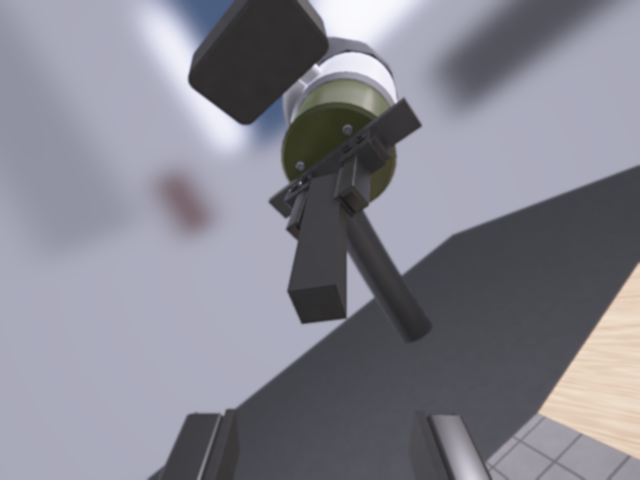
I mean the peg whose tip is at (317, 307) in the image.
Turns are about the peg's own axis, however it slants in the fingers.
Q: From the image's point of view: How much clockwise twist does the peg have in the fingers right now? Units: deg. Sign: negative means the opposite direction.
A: +26
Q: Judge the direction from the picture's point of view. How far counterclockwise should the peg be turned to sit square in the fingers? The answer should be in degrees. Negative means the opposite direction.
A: +26
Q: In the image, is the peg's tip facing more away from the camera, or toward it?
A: toward
